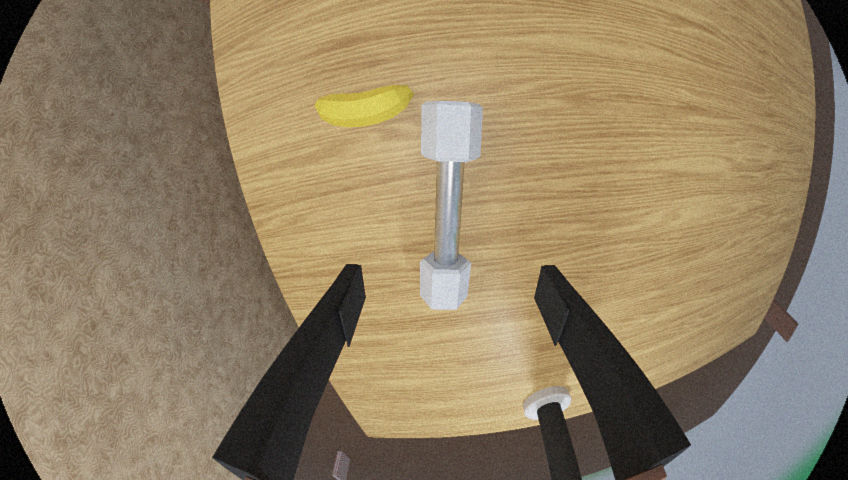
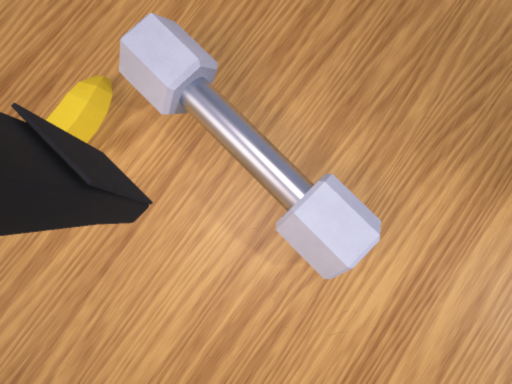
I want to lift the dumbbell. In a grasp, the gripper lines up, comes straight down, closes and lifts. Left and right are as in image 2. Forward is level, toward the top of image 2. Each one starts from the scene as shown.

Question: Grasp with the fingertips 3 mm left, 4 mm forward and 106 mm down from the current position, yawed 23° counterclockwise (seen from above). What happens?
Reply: It slips out of the fingers as they lift.

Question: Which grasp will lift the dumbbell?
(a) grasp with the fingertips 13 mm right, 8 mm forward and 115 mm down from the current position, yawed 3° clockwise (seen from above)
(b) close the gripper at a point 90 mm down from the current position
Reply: (a)

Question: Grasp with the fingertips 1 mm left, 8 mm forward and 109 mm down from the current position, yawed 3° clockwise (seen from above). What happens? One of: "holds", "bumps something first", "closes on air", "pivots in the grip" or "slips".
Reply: holds

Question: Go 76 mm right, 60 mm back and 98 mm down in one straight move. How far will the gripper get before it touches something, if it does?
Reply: All the way

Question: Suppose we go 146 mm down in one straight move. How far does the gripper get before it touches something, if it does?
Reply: About 131 mm

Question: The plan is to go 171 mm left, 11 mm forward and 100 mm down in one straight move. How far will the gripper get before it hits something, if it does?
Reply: All the way
